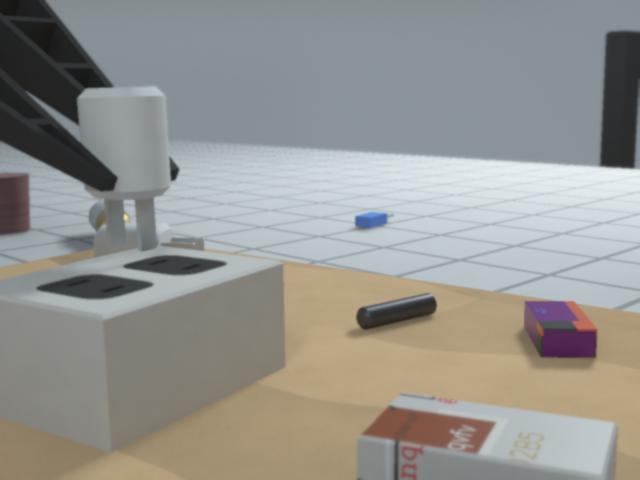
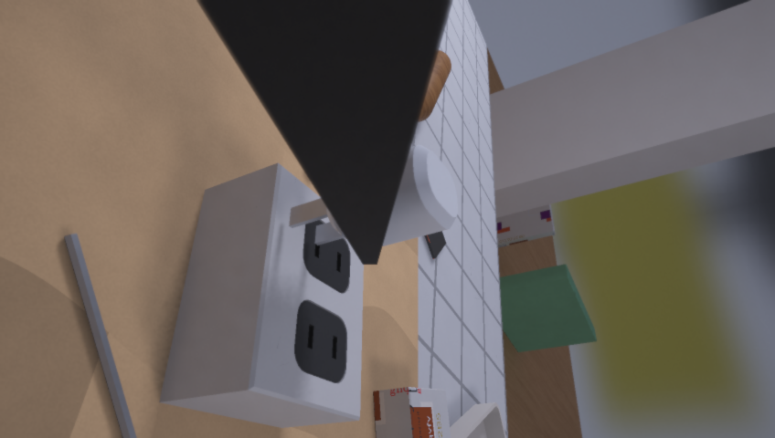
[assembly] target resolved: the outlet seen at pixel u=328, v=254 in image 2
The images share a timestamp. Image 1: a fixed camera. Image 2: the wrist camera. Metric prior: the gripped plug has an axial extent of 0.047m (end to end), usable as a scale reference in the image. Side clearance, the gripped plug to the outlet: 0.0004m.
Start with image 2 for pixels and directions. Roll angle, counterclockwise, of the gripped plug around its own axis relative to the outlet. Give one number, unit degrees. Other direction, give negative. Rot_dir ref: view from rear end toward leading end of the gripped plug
0

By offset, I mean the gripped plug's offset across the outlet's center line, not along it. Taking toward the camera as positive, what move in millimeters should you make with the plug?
-14.3 mm

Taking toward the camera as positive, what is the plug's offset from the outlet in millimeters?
14.3 mm

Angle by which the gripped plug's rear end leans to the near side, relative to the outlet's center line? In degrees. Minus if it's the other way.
1

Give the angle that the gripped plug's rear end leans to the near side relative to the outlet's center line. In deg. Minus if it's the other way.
1
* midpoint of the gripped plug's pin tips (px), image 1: x=132, y=248
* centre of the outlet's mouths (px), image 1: x=175, y=264
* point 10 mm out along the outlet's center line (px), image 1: x=173, y=230
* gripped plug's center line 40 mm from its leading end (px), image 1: x=122, y=112
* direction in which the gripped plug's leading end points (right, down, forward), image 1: [0.03, 0.98, 0.17]
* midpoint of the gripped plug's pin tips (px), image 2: x=303, y=227
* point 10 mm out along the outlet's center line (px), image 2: x=353, y=248
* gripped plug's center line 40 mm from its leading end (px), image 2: x=419, y=191
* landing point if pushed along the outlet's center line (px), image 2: x=296, y=229
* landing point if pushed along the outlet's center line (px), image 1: x=132, y=257

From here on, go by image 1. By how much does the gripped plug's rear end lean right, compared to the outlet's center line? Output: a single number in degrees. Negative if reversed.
-1

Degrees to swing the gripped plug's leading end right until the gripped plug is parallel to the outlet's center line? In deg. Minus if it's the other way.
-1
